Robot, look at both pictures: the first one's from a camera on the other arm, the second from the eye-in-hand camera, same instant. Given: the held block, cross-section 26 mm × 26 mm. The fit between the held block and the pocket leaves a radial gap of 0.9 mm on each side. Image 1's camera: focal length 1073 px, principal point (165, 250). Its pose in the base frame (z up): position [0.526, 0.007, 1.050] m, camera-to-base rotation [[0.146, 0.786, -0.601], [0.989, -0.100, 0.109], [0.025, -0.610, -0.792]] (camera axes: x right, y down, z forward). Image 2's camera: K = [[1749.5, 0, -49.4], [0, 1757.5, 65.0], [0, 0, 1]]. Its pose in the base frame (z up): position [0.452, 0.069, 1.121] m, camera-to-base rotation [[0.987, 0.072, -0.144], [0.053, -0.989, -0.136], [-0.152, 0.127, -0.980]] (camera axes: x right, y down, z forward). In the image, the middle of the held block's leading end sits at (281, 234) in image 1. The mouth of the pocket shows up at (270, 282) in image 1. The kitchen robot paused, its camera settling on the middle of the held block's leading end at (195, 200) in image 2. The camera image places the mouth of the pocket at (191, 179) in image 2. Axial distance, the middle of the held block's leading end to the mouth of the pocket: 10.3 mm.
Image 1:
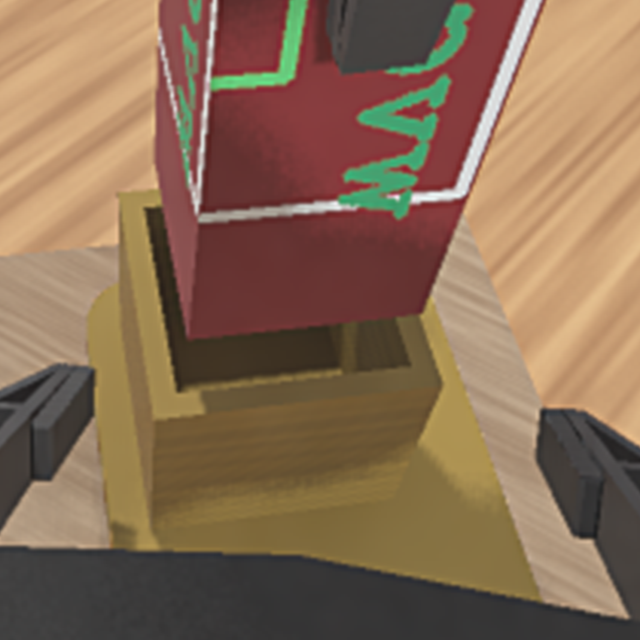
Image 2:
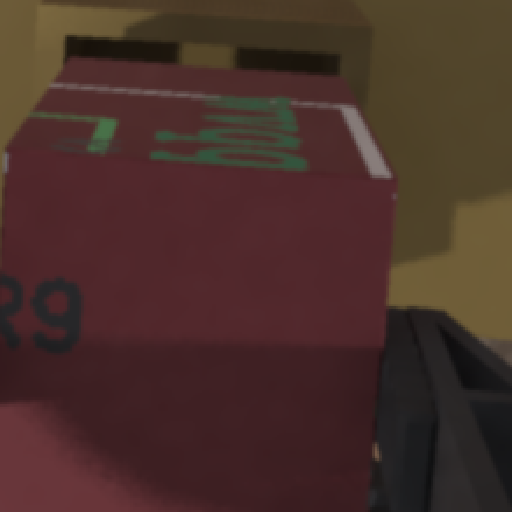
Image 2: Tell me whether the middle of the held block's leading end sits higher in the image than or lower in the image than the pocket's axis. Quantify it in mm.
0.0 mm

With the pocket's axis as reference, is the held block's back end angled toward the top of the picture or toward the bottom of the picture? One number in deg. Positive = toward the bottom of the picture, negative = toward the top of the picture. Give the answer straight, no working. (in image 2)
0

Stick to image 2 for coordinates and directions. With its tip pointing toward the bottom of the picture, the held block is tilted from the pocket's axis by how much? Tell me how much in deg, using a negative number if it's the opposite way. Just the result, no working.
0
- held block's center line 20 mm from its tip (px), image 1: (304, 110)
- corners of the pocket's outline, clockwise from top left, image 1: (143, 207), (352, 187), (411, 366), (176, 393)
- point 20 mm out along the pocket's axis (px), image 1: (289, 174)
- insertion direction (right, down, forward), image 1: [-0.03, 0.61, 0.79]
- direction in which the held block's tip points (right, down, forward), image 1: [-0.03, 0.61, 0.79]
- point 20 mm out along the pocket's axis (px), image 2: (187, 221)
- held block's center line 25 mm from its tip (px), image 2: (191, 259)
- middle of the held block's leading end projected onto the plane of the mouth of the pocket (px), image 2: (197, 179)
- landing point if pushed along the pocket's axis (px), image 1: (271, 286)

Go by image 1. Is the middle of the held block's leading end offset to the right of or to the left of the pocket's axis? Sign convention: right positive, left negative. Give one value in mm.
0.2
